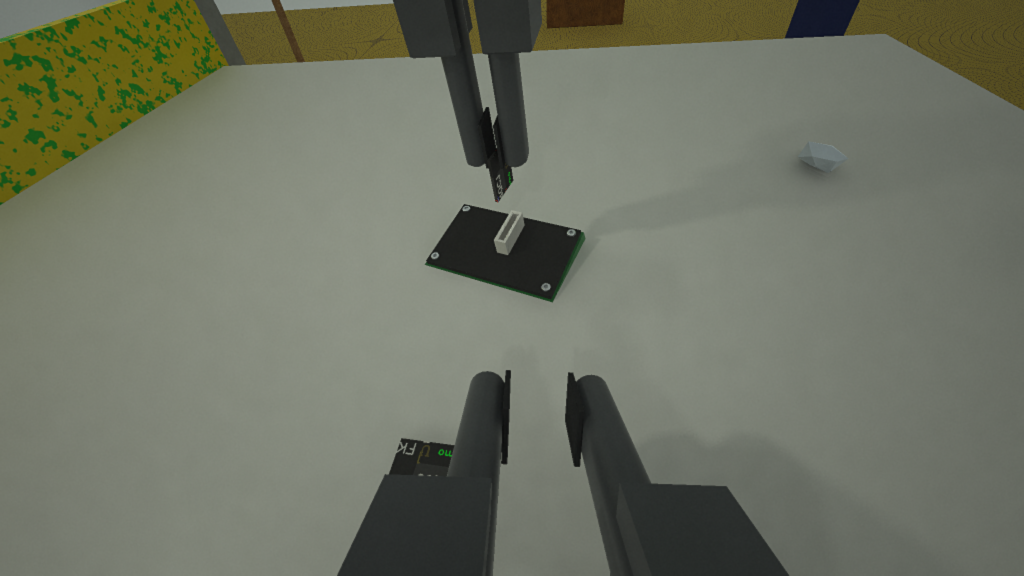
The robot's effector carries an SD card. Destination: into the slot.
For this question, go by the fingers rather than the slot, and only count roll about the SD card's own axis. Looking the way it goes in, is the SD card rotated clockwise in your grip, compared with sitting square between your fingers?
Yes
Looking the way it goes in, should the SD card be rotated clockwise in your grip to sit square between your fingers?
No
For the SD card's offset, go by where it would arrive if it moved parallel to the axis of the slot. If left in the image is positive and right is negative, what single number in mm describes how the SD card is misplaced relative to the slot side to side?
-2.6 mm
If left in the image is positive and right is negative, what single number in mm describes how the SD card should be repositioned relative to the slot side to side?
+2.6 mm
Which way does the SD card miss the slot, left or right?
right
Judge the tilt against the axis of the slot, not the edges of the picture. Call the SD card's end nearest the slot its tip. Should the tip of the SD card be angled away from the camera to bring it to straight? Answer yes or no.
yes
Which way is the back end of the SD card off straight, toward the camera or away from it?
Away from the camera, by 4°.
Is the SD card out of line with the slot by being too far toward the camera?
No
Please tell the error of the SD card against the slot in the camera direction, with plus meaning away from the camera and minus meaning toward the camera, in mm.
+3.6 mm
